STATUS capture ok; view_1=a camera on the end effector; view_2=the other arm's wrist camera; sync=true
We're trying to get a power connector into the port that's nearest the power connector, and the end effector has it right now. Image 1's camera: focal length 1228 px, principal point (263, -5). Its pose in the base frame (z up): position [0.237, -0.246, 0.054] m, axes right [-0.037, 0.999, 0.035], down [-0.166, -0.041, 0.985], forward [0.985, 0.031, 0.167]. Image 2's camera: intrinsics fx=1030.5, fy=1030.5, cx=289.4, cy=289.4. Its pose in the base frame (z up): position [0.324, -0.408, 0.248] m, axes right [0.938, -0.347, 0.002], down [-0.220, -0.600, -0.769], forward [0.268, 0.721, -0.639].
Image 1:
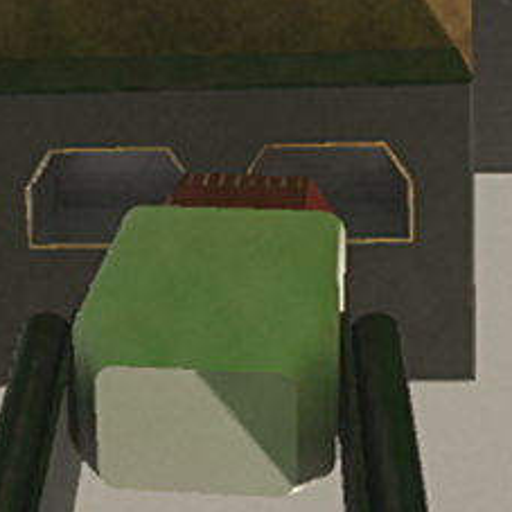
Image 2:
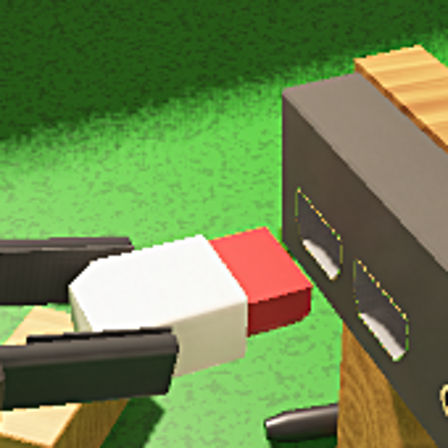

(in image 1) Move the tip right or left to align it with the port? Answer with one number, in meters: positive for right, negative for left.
+0.0098

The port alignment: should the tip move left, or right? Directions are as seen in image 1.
right

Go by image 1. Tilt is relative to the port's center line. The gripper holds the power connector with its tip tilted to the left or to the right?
The tip is tilted to the right.

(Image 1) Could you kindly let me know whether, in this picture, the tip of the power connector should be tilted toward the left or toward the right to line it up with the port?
The tip should be tilted toward the left.

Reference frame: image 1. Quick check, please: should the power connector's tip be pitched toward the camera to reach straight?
No

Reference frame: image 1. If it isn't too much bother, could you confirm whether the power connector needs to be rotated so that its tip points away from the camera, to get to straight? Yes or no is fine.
Yes

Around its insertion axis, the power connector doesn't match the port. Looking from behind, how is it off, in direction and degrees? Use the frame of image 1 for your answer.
Clockwise by 2°

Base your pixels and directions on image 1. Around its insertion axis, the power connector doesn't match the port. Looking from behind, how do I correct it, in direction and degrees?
Counter-clockwise by 2°
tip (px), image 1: (247, 221)
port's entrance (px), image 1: (325, 193)
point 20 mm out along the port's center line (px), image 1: (326, 248)
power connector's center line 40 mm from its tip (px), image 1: (204, 397)
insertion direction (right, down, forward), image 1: [0.04, -0.17, 0.98]
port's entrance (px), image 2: (317, 237)
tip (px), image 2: (287, 278)
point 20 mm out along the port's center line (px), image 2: (236, 259)
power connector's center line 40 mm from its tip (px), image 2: (111, 325)
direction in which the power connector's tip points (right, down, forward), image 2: [0.89, -0.25, 0.39]
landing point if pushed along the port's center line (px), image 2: (336, 263)
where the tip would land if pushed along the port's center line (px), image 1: (252, 190)

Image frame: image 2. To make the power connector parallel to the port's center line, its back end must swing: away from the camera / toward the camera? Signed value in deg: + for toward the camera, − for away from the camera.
-4

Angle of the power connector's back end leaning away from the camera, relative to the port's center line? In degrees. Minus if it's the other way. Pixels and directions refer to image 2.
-4
